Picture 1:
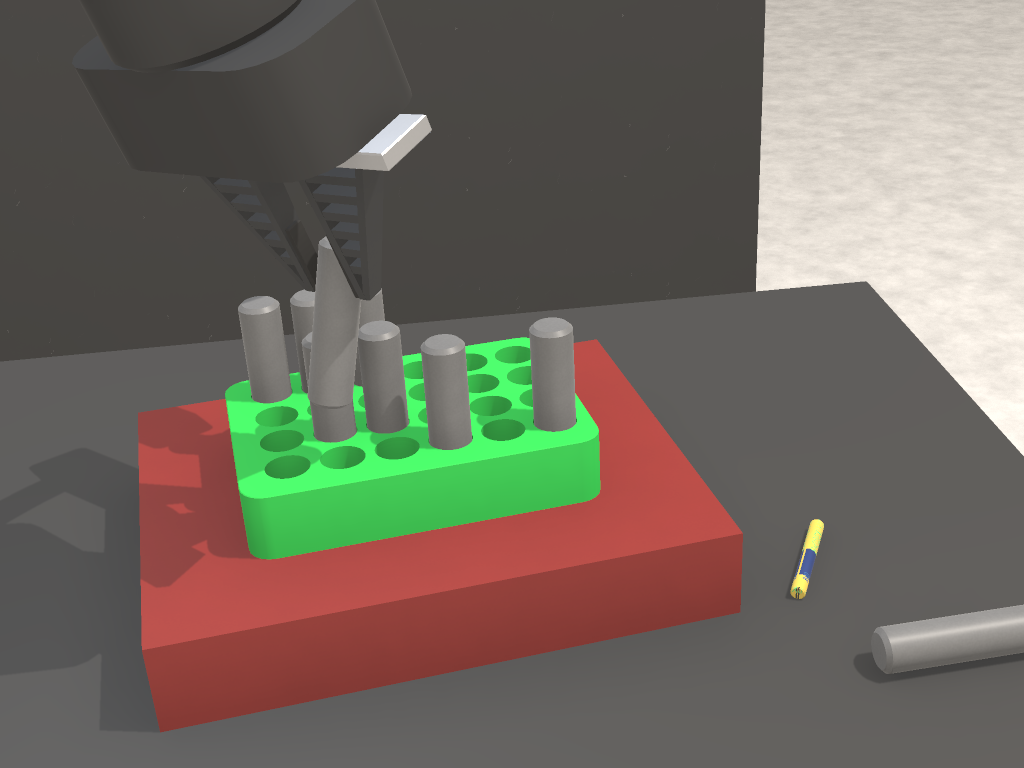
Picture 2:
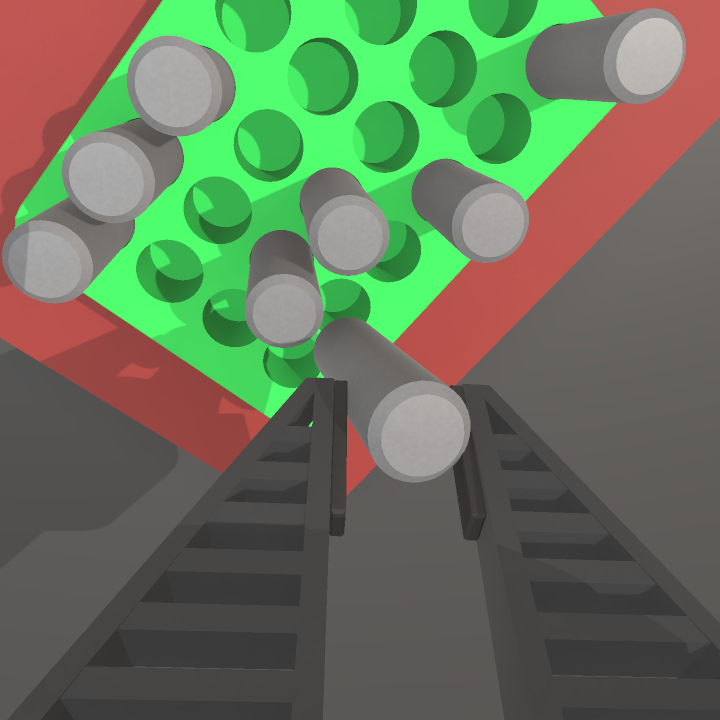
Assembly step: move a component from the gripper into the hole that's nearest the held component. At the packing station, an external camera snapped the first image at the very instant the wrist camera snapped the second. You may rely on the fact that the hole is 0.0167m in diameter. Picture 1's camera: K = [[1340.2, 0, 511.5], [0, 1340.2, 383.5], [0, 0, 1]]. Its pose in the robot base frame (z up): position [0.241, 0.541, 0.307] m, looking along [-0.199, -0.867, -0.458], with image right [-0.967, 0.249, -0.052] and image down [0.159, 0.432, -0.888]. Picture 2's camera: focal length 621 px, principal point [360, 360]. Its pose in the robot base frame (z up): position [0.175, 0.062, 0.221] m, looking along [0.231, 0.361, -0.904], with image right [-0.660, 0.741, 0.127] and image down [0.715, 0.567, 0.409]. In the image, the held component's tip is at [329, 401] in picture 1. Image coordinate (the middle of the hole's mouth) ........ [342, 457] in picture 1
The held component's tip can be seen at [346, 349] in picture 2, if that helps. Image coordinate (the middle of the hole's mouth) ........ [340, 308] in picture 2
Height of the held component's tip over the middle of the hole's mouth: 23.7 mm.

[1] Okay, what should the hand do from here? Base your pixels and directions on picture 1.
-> Tilt the component's rear end 11° left and 4° towards the camera, pivoting on its tip. Shift the component 2.1 mm right and 0.7 mm away from the camera. Then slide it straight in.

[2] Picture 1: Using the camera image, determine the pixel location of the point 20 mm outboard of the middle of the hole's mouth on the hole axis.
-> [336, 409]

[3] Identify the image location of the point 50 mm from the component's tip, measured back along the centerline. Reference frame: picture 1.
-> [340, 268]

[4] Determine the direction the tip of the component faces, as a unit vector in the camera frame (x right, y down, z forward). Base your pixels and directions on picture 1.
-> [-0.12, 0.93, 0.36]

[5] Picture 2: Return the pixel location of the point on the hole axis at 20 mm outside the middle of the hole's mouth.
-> [348, 335]

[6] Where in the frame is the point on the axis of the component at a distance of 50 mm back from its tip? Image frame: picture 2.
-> [404, 414]

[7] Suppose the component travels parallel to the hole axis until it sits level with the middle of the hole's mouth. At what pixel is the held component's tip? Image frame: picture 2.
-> [336, 315]

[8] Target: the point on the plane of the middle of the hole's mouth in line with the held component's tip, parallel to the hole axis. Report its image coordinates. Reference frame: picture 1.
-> [337, 459]

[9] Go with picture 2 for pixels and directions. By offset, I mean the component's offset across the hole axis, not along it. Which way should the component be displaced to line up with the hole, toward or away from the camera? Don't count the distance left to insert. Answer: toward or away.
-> toward

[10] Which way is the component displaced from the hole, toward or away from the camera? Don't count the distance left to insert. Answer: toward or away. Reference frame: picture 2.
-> away
